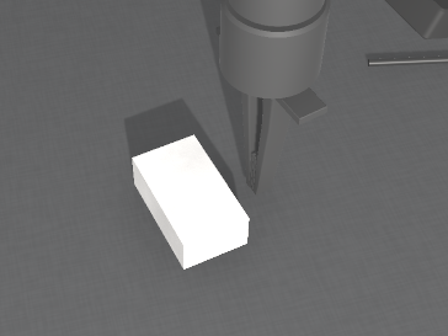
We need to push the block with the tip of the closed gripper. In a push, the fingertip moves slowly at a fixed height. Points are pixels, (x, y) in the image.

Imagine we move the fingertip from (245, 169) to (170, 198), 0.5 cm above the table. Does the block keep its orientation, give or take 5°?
No
